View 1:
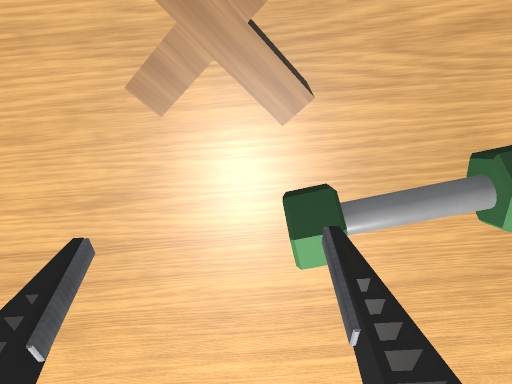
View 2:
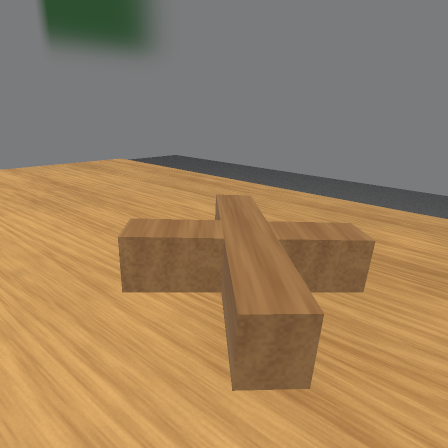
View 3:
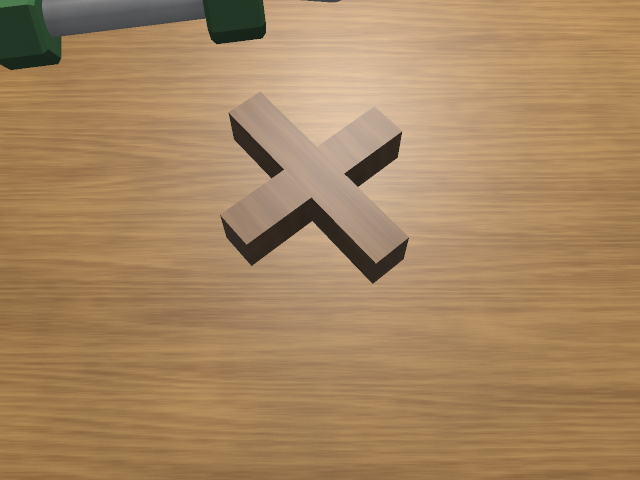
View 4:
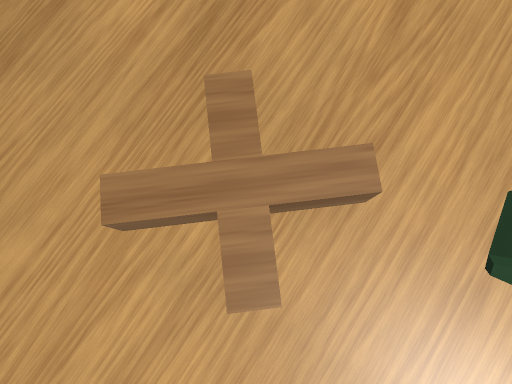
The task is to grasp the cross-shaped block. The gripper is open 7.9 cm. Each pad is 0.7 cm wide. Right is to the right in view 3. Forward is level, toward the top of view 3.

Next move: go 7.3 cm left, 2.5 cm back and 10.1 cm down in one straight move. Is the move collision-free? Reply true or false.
false
